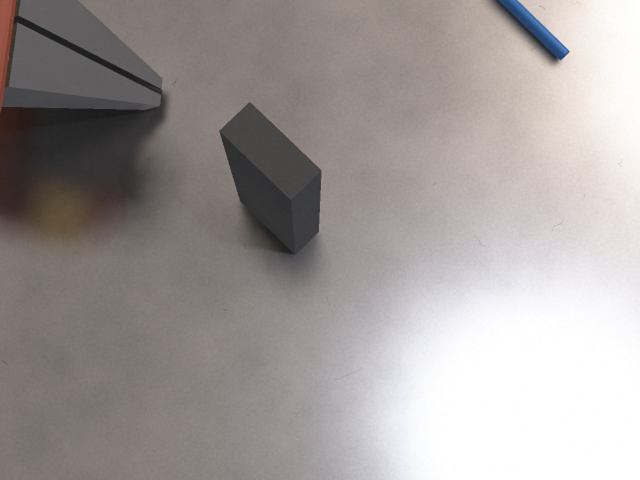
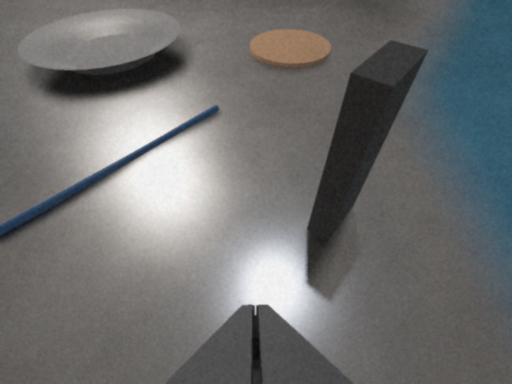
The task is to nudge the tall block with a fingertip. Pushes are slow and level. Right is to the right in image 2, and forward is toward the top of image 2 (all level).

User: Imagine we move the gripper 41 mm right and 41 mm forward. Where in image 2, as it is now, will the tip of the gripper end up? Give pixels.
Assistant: (329, 232)

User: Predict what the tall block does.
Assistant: It slides, and turns counterclockwise by about 15° (seen from above).

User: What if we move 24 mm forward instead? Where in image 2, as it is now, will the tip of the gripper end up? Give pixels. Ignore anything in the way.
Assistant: (255, 263)

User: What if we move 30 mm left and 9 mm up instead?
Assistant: (184, 307)

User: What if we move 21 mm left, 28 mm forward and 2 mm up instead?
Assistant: (214, 254)

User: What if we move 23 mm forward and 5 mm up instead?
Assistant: (255, 259)

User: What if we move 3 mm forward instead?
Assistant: (255, 306)
